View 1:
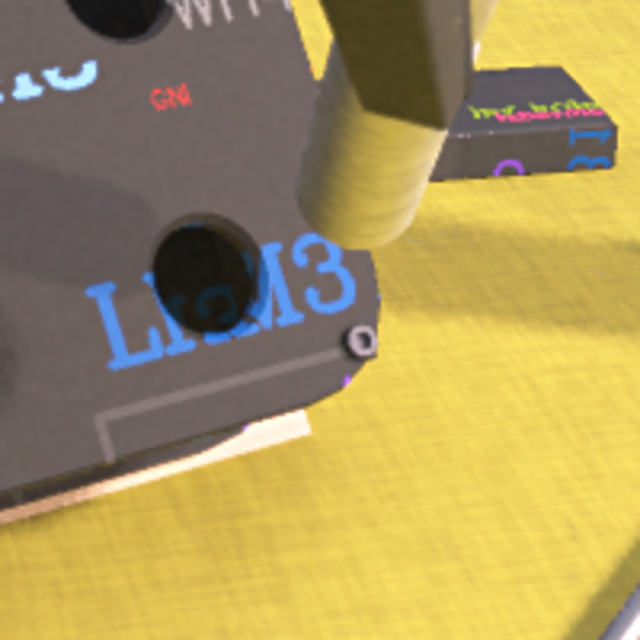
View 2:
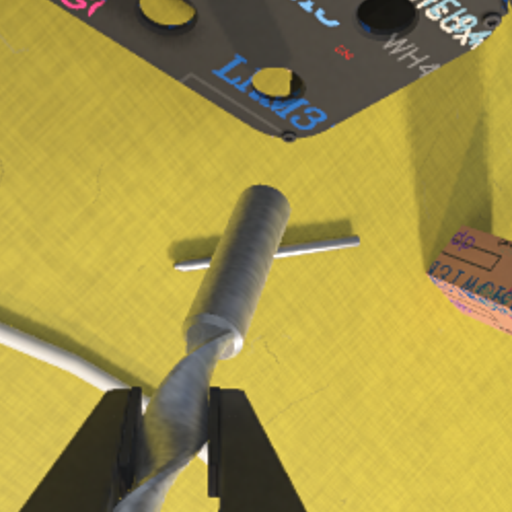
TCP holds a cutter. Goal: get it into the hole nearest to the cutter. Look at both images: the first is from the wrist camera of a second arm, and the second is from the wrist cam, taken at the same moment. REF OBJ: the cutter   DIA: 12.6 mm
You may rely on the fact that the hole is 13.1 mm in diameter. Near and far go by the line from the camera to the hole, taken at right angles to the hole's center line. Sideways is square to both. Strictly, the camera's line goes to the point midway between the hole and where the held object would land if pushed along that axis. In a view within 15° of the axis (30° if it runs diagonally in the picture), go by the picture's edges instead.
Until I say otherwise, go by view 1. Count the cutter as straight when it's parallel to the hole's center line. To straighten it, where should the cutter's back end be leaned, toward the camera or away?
It should be leaned away from the camera.
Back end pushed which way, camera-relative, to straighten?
Away from the camera.
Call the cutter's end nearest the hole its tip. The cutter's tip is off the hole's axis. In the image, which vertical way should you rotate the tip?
Up
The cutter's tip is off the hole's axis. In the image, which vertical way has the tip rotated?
Down
